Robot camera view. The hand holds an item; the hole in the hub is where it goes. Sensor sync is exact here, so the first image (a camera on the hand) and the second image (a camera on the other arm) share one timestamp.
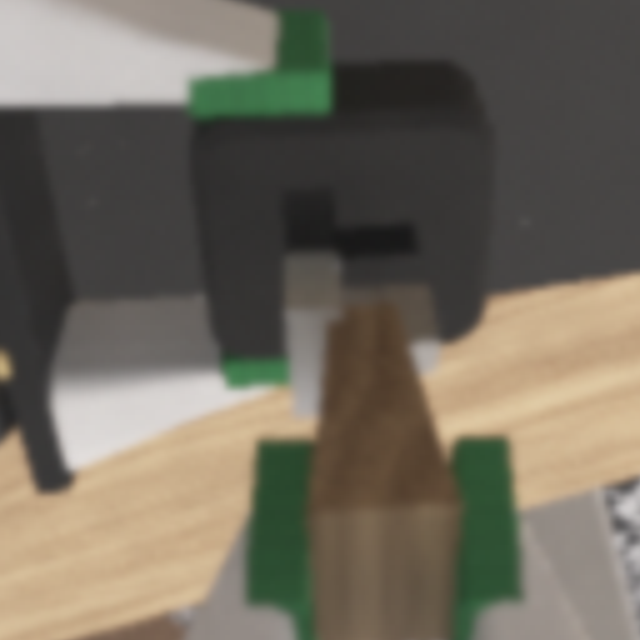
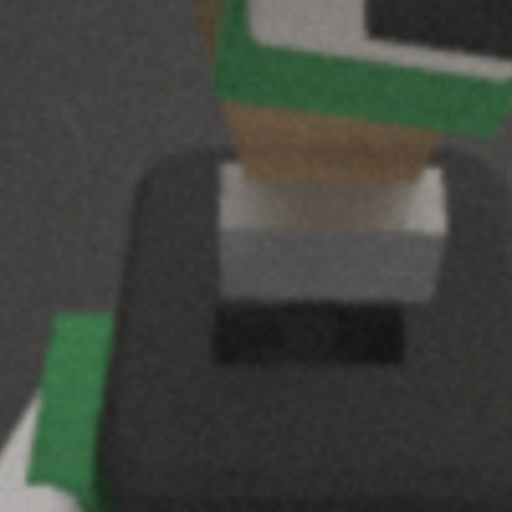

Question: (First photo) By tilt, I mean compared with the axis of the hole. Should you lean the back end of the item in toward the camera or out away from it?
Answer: toward
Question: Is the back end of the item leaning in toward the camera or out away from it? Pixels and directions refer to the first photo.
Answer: away
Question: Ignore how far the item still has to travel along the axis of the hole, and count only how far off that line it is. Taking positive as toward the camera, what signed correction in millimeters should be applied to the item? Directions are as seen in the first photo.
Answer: +1.8 mm
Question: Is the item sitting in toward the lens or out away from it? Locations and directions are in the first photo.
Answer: out
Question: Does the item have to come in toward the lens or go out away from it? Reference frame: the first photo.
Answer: in
